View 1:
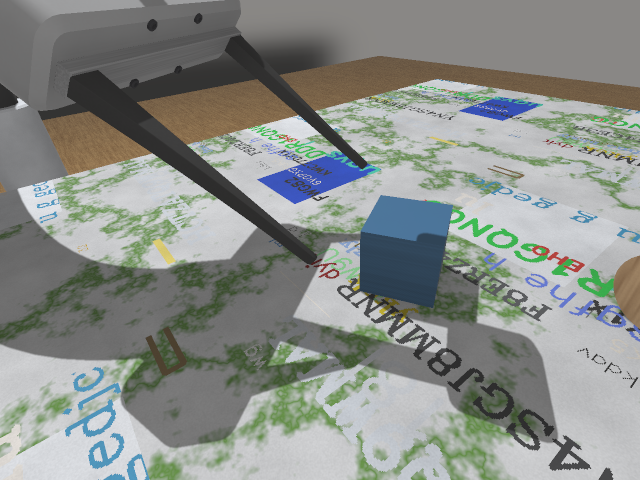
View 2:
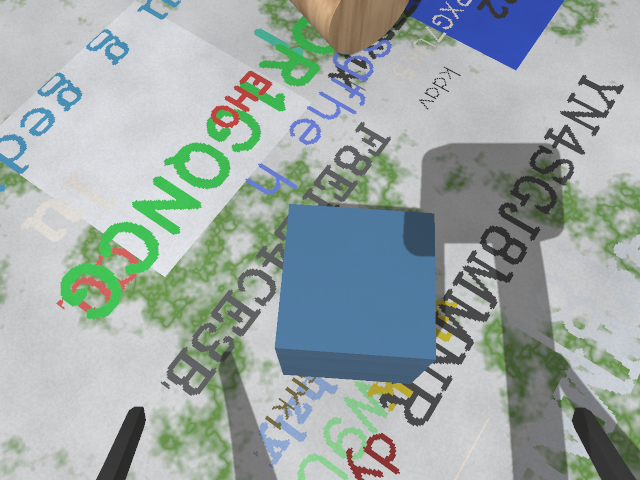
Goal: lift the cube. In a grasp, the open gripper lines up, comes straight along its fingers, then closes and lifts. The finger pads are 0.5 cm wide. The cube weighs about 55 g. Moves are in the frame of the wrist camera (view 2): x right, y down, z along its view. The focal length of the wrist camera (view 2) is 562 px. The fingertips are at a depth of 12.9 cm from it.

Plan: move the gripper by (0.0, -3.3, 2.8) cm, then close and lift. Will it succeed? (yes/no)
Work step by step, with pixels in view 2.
Open fingertips: (174, 263) and (527, 264)
Their height above the table: 3.0 cm
Way in: clear.
The fingers overlap it by 1.8 cm from their tips.
Width at the pads: 3.9 cm
Once gripped, the pads press on it head-on.
Weight: about 55 g
Center of mass: (353, 299)
The pads can hold that.
Answer: yes

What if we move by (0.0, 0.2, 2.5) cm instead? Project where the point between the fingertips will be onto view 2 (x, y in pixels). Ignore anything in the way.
(353, 391)

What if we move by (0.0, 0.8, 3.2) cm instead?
(351, 407)

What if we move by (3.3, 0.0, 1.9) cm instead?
(481, 392)
